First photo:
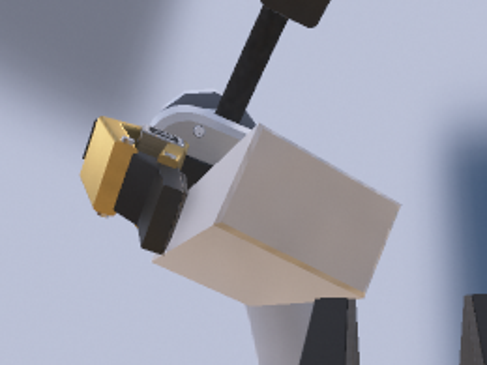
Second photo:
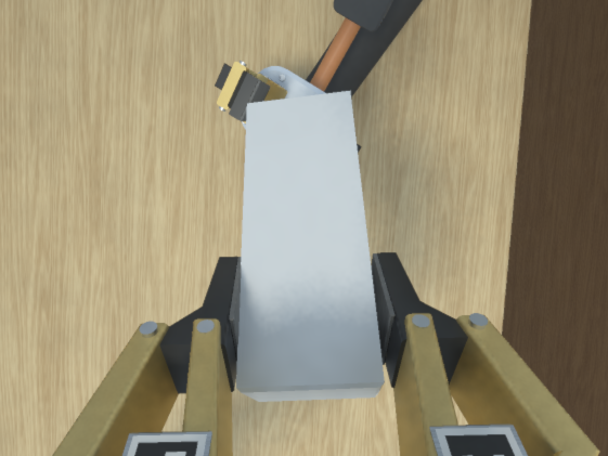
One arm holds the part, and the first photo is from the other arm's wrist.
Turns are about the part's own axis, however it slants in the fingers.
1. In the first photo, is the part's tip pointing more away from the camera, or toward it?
toward
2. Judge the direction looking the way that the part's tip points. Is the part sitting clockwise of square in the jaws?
no
